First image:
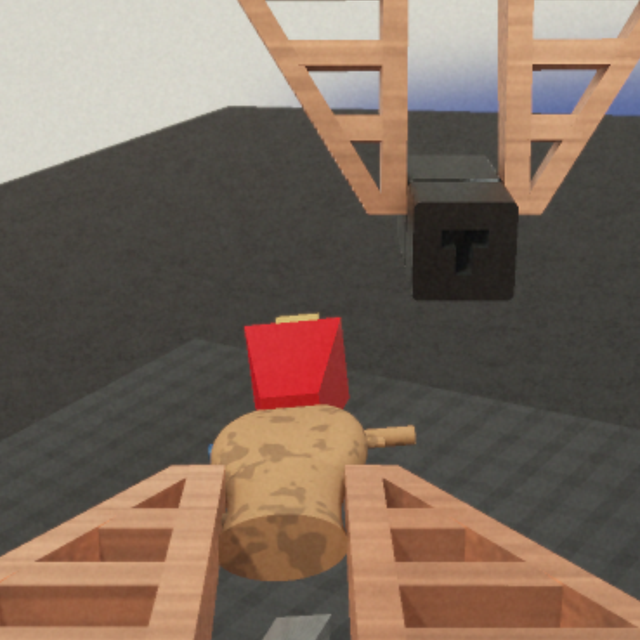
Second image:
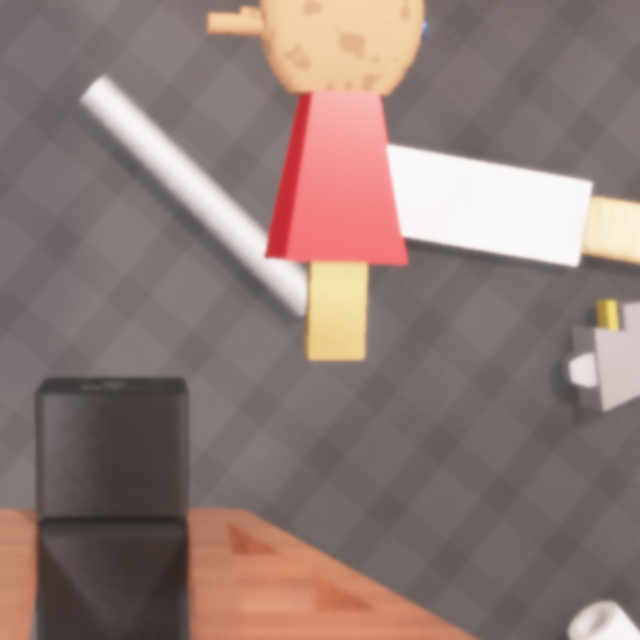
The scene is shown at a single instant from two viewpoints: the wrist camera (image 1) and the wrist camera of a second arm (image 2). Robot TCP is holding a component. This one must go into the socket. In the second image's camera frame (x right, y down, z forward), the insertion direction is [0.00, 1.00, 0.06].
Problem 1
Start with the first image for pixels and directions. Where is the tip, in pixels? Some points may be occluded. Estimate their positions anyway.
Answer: (299, 334)

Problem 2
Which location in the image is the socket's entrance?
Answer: (464, 252)

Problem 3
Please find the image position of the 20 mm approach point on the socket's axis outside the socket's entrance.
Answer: (487, 307)

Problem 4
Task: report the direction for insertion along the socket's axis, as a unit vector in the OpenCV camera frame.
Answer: [0.01, -0.31, 0.95]

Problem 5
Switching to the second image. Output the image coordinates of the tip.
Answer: (329, 356)

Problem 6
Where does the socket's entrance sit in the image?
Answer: (113, 385)

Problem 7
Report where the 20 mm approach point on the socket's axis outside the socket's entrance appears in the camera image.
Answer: (113, 155)

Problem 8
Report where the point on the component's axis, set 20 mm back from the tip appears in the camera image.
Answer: (336, 146)

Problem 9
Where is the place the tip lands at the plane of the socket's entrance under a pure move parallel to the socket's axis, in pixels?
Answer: (328, 372)

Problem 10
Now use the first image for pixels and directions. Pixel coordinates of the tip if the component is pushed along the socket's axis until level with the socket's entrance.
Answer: (299, 329)

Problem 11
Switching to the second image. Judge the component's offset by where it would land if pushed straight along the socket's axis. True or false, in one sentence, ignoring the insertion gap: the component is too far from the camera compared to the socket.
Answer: True, it is too far from the camera.

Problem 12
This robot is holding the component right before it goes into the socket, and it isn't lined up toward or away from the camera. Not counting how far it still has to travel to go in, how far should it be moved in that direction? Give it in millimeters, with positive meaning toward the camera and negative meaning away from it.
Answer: +11.6 mm

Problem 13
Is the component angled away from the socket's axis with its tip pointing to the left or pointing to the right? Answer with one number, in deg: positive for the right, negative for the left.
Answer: -1.5

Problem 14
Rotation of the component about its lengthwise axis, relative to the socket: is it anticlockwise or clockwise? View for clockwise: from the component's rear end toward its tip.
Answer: anticlockwise

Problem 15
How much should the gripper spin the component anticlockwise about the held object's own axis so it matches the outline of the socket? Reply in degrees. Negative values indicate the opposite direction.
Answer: -6.1
